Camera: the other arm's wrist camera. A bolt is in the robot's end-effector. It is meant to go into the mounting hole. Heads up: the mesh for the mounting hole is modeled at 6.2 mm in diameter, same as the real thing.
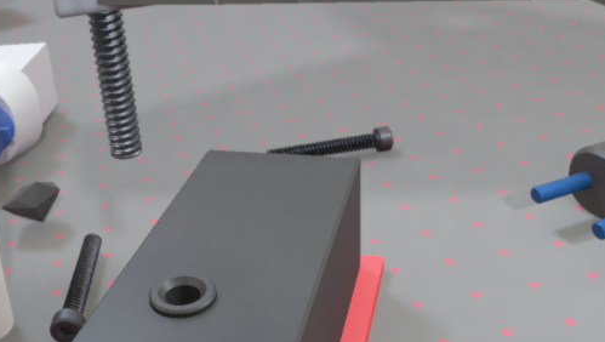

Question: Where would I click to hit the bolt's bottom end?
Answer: (126, 152)
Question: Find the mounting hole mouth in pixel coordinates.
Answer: (182, 290)
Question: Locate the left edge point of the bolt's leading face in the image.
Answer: (110, 155)
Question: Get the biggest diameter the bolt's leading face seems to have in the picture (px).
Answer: 32 px
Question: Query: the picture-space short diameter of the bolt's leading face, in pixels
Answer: 13 px
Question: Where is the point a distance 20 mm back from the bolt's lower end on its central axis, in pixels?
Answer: (106, 22)
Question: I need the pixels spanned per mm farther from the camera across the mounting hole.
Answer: 3.5
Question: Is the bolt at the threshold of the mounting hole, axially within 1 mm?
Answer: No
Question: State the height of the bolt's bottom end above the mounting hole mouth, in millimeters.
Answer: 27.5 mm
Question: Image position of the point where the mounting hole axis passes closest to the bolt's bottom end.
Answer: (162, 142)
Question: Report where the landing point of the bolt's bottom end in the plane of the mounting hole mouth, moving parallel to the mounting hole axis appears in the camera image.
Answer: (150, 301)
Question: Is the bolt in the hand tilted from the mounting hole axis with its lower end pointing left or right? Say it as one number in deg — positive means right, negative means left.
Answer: 0
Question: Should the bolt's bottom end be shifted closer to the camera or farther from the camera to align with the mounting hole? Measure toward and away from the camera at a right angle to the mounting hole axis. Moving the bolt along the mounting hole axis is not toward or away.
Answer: Farther
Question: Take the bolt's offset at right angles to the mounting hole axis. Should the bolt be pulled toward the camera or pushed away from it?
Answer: pushed
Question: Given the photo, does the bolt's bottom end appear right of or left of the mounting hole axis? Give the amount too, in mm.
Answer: Left, 5.6 mm
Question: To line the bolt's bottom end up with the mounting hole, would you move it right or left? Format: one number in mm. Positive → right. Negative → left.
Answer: 5.6
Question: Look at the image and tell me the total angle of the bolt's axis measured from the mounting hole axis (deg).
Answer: 0°
